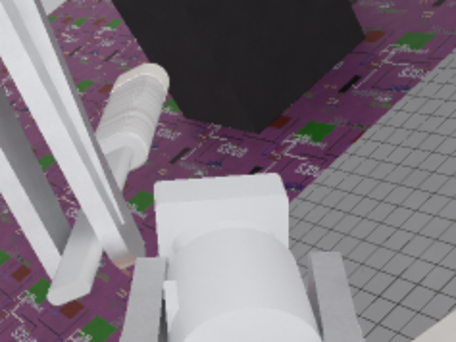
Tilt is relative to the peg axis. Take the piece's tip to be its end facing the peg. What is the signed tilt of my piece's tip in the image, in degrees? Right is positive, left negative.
-8°
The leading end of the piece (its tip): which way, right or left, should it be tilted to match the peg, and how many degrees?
Right, 8°
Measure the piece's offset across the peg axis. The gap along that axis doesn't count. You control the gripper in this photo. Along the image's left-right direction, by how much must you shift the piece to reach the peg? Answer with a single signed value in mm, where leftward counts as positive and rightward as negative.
+22 mm
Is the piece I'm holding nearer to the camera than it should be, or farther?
It's nearer than it should be.
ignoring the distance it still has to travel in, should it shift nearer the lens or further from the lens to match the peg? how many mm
further from the lens, 26 mm
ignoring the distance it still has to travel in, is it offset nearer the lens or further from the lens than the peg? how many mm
nearer the lens, 26 mm
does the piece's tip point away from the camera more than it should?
yes
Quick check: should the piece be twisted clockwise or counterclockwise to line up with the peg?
counterclockwise
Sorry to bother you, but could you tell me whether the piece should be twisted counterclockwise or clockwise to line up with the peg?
Counterclockwise
